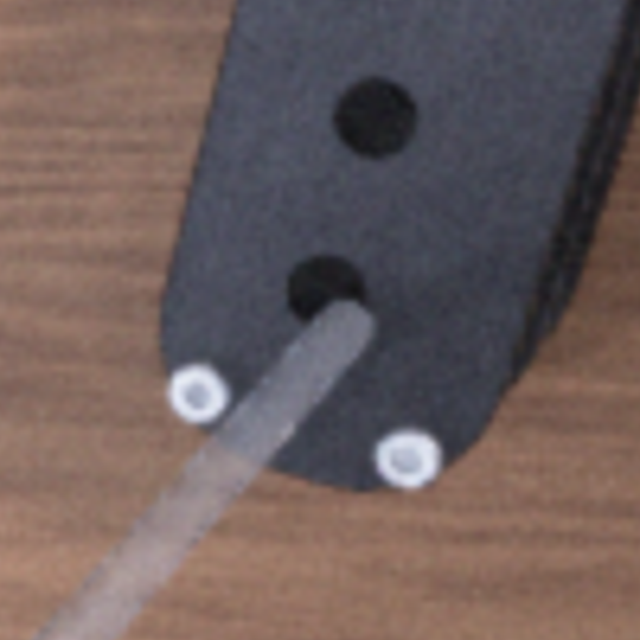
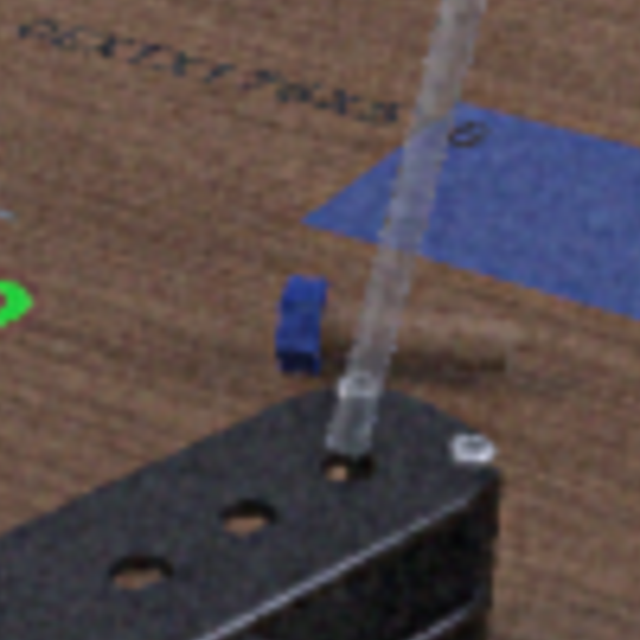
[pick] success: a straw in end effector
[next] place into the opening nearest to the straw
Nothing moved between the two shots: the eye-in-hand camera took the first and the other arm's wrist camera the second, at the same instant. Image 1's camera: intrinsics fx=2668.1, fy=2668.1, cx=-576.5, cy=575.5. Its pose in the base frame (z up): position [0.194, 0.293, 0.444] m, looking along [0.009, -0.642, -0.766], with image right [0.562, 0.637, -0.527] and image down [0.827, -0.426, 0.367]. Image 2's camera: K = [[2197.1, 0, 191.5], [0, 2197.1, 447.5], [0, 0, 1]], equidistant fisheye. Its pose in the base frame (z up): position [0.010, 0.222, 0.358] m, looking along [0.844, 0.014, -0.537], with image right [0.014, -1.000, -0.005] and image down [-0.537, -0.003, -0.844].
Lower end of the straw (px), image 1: (348, 323)
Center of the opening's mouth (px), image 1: (326, 292)
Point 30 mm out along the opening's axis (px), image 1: (220, 405)
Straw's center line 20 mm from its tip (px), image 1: (250, 435)
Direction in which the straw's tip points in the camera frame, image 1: [0.60, -0.51, 0.62]
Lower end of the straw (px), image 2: (346, 446)
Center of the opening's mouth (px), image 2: (350, 465)
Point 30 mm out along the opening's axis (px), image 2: (359, 228)
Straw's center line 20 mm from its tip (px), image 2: (387, 290)
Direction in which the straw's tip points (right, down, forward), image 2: [-0.20, 0.86, 0.46]
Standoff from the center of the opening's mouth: 0.6 mm
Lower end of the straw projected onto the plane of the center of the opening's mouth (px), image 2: (345, 451)
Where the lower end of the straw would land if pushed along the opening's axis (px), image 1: (350, 321)
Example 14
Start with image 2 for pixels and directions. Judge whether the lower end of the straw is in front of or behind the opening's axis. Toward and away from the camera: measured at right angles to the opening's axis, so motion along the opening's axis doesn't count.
Behind
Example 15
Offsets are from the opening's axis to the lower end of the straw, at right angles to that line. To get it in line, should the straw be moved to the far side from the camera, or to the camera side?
To the camera side, 3.1 mm.
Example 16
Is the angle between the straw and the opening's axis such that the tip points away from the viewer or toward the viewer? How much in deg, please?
5° toward
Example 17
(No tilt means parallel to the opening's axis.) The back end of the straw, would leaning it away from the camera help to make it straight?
No
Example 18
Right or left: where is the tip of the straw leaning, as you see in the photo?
left
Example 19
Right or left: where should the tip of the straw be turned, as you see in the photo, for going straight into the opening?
right
